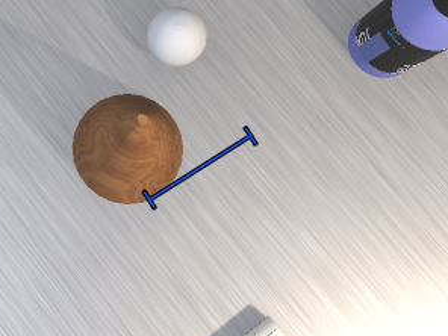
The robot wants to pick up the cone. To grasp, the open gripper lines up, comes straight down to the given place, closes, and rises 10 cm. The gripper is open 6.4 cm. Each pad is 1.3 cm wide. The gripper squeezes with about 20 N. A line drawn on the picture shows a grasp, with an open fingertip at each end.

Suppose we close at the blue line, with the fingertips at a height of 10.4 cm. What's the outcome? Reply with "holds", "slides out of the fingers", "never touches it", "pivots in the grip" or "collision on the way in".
never touches it
